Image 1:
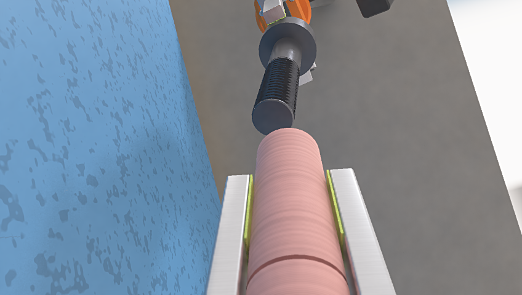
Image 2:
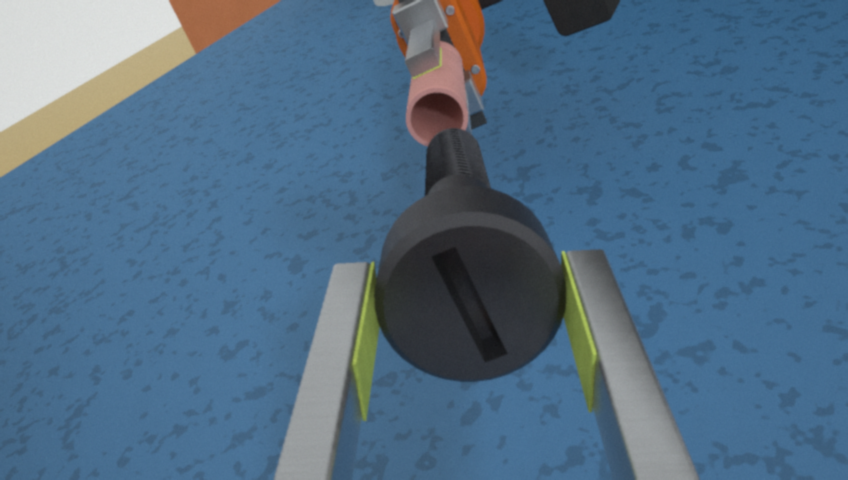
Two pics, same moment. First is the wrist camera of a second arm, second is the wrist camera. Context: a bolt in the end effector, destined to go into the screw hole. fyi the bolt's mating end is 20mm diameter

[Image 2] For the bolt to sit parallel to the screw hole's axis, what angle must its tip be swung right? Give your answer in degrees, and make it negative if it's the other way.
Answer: +1
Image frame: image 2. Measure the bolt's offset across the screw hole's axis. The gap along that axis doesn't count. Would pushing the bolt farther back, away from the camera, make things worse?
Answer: Yes
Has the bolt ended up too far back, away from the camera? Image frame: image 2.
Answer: Yes
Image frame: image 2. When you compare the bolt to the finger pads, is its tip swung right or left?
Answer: left
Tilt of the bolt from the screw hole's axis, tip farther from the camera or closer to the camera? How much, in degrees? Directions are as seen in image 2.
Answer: 7° farther
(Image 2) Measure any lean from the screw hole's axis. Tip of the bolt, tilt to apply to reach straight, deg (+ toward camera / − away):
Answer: 7°
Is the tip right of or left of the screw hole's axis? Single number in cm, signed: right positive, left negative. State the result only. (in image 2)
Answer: +0.60
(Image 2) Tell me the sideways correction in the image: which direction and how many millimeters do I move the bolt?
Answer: Left, 6.0 mm
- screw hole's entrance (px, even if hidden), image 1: (288, 156)
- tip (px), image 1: (272, 119)
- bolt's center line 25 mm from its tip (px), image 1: (277, 96)
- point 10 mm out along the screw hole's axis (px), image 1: (287, 144)
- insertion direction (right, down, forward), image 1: [-0.03, 0.47, -0.88]
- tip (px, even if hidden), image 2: (453, 154)
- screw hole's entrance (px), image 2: (436, 118)
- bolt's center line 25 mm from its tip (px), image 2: (455, 174)
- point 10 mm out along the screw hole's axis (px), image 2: (436, 127)
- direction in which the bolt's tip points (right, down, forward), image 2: [0.01, -0.39, 0.92]
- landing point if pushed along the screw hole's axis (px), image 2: (452, 127)
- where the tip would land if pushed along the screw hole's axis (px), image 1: (272, 148)
